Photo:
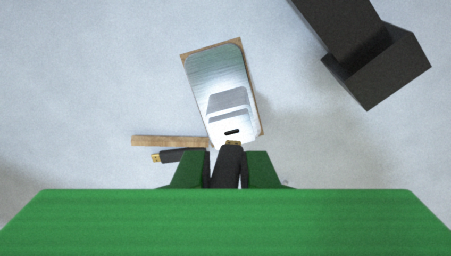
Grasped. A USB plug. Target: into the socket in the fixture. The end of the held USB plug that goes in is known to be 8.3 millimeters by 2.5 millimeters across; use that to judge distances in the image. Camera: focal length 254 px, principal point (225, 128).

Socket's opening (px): (231, 132)
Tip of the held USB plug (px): (233, 142)
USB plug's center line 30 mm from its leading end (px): (225, 179)
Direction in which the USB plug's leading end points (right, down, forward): [0.14, -0.46, 0.88]
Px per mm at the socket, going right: 1.9
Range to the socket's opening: 13.2 cm
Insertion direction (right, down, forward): [0.00, -0.43, 0.90]
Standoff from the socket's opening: 5.3 mm
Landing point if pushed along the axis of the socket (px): (233, 137)
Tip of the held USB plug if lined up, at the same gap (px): (232, 136)

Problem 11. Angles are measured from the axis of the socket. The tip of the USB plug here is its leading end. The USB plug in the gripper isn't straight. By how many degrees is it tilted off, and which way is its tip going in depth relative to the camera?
1.6°, tip toward the camera

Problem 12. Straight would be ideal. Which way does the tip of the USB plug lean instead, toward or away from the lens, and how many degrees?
Toward the lens, 1.6°

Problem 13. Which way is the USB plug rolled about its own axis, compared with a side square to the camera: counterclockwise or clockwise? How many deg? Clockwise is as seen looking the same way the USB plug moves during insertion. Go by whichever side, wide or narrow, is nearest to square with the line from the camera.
Counterclockwise, 10.1°

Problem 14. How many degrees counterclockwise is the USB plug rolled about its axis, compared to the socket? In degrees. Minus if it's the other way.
-15.8

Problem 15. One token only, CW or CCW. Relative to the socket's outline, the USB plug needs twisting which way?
CCW

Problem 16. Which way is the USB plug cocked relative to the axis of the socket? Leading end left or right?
Right

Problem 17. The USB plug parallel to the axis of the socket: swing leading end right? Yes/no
No

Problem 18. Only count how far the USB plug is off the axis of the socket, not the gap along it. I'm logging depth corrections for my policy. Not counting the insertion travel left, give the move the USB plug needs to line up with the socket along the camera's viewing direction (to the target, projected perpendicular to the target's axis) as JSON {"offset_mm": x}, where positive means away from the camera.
{"offset_mm": -2.9}

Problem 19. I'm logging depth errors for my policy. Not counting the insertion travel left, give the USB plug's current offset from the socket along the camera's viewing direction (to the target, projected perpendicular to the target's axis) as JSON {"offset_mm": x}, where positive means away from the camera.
{"offset_mm": 2.9}
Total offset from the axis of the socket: 3.0 mm
